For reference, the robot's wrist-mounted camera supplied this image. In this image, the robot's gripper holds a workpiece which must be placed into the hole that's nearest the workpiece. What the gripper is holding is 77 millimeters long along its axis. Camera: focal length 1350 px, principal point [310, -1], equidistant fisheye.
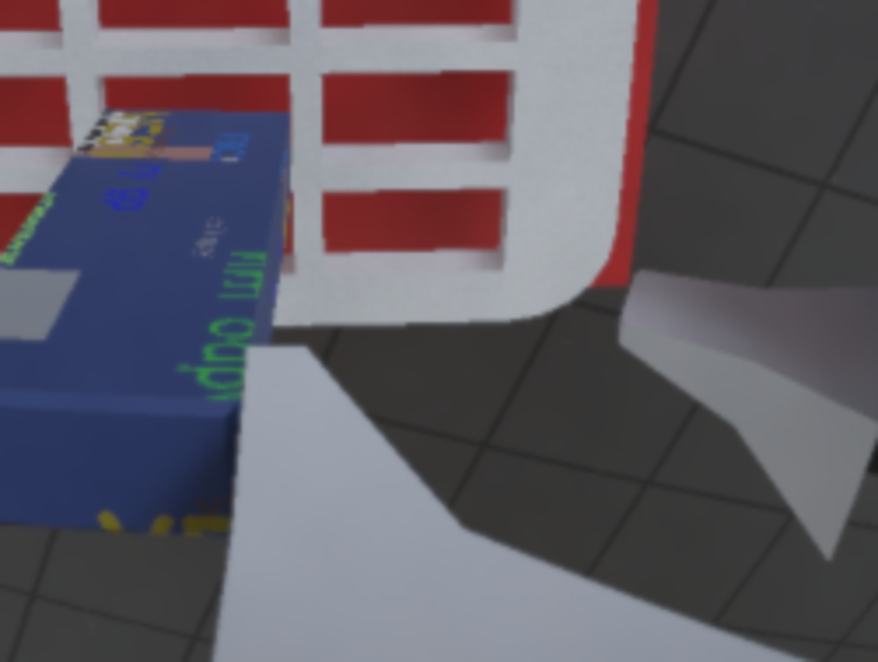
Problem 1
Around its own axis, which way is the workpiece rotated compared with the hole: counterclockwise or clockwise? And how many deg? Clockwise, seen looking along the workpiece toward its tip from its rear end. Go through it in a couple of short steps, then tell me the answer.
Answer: Across its tip, its midline runs from [115, 151] to [284, 154]
Matched to the hole, that would run from [115, 152] to [283, 153]
So it's rolled about 1° clockwise
=> Clockwise, 1 degree
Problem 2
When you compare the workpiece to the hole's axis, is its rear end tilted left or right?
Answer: Left
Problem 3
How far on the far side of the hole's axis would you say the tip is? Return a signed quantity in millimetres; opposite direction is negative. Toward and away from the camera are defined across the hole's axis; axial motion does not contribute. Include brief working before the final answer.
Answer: Tip at [198, 152], hole at [195, 121]
Gap along the axis ≈ 10.2 mm
Pushed straight in, it lands at [204, 115]
Its miss has a component of 7.6 px to the near side
Scale that way ≈ 6.89 px/mm
Offset = 7.6 / 6.89 = 1.1 mm
=> -1.1
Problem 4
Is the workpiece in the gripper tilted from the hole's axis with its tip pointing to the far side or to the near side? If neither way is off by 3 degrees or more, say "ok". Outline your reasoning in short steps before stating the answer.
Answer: Tip at [198, 152]
50 mm back along its center line: [135, 314]
If it were straight, that would be at [161, 415]
The difference has a component of 87.8 px to the near side
At about 8.81 px/mm, that's 87.8 / 8.81 = 10.0 mm
Its rear end leans asin(10.0 / 50) = 12° that way, so its tip points to the far side
=> Far side
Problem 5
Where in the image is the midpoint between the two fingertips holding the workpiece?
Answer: [98, 420]
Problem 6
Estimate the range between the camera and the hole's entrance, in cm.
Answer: 17.5 cm
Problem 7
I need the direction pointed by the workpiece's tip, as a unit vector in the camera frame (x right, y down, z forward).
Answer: [0.03, -0.17, 0.98]
